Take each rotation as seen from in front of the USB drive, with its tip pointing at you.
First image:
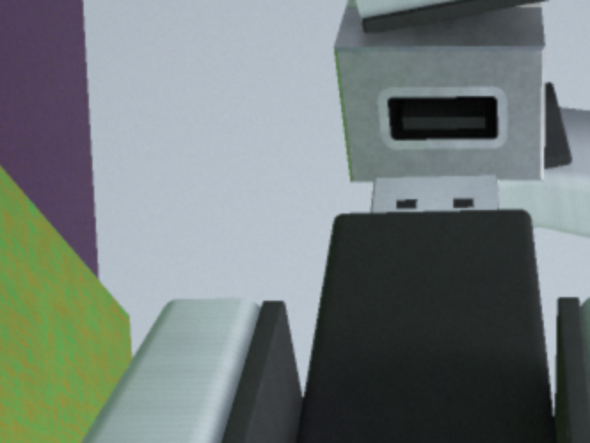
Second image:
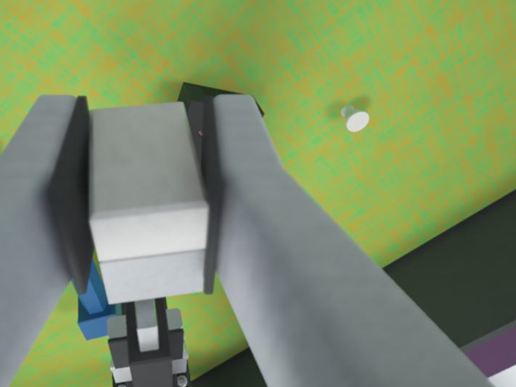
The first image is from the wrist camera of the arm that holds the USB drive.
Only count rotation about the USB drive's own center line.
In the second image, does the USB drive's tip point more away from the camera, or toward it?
Toward

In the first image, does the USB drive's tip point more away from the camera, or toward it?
Away
